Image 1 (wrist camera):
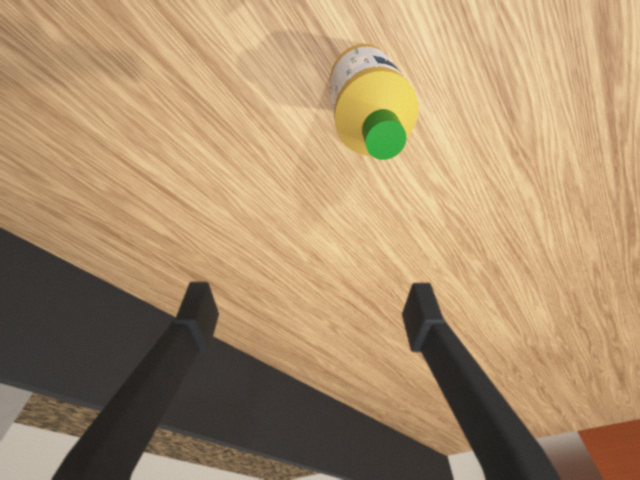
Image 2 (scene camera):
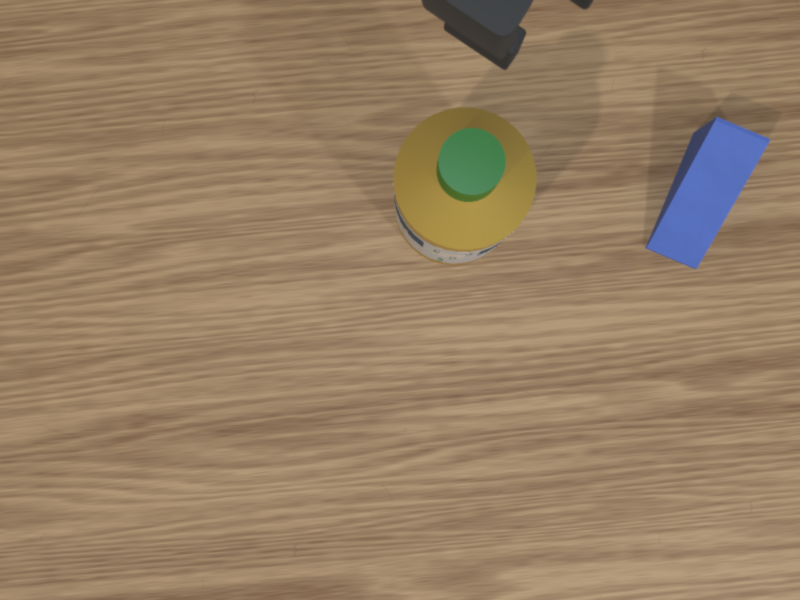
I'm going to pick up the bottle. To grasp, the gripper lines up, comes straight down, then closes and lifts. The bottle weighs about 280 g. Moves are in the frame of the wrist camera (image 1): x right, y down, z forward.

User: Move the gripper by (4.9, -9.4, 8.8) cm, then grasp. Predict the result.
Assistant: It's held firmly, and lifts cleanly.

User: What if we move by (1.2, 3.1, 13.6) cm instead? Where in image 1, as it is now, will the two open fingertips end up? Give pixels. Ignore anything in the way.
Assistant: (283, 304) and (374, 305)

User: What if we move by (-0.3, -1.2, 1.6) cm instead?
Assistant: (218, 265) and (389, 266)
